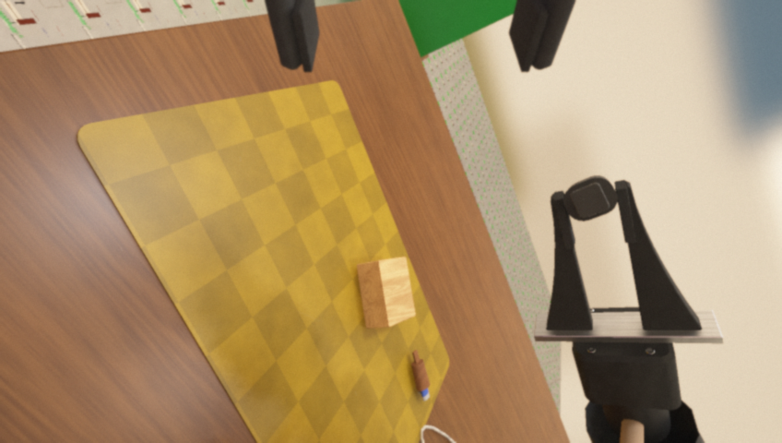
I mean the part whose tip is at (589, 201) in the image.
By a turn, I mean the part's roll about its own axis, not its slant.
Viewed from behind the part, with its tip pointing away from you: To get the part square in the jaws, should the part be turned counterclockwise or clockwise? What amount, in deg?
counterclockwise, 14°
